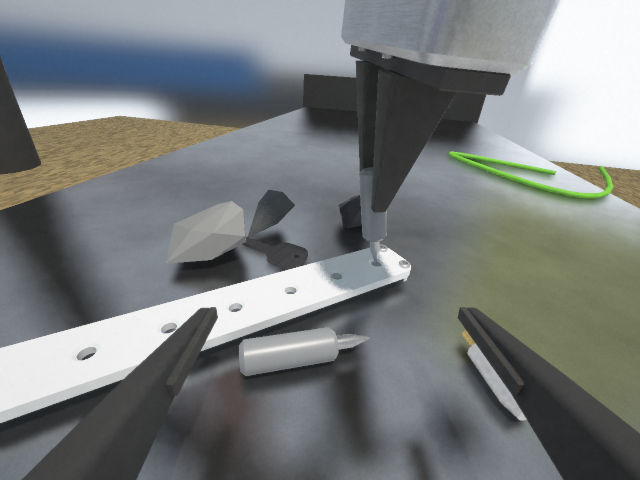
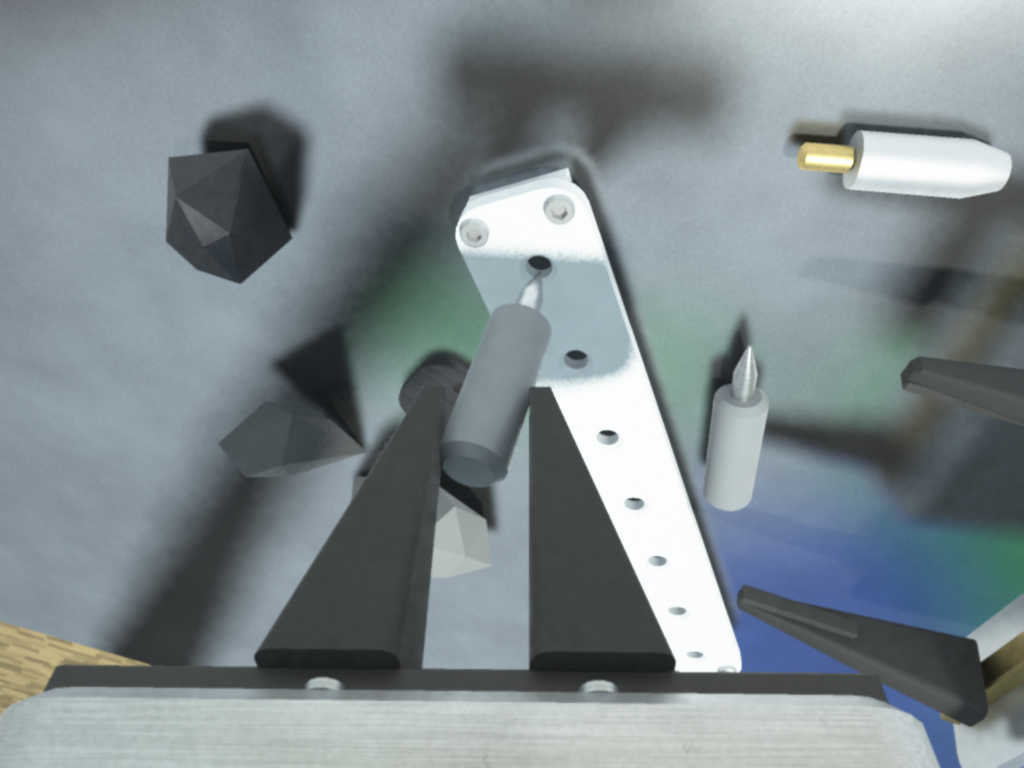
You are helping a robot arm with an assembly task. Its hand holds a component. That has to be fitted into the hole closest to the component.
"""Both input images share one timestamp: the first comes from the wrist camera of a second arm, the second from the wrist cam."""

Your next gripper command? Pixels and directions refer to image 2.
Swing the component's tail end 6.4° to the right and 9.7° toward the viewer, pivoting on its leading end. Shift the component 1 mm toward the viewer. Then slide it straight in.
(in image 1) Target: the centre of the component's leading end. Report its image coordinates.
(375, 262)
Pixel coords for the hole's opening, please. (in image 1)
(376, 262)
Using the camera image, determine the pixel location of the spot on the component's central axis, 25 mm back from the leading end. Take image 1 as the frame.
(374, 225)
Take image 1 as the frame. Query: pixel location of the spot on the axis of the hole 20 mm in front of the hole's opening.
(381, 234)
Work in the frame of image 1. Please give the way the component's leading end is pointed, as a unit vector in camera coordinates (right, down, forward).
[0.11, 0.91, 0.40]
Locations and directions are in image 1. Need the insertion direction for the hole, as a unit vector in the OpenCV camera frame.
[-0.06, 0.87, 0.49]
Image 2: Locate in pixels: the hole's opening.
(538, 269)
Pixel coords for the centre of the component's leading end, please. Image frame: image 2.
(539, 272)
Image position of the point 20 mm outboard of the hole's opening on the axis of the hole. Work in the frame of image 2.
(528, 320)
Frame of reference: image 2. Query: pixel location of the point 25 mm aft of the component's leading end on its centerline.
(512, 348)
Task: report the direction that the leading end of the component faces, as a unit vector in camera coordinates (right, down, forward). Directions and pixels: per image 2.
[0.25, -0.75, 0.61]
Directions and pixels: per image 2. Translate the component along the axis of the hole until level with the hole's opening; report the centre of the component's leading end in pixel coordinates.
(540, 272)
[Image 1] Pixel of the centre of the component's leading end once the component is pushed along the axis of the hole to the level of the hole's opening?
(375, 262)
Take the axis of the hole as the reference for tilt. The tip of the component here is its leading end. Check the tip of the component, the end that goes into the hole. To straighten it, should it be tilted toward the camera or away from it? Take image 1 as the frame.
Away from it
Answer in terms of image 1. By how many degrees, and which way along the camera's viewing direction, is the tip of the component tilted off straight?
3.4° toward the camera
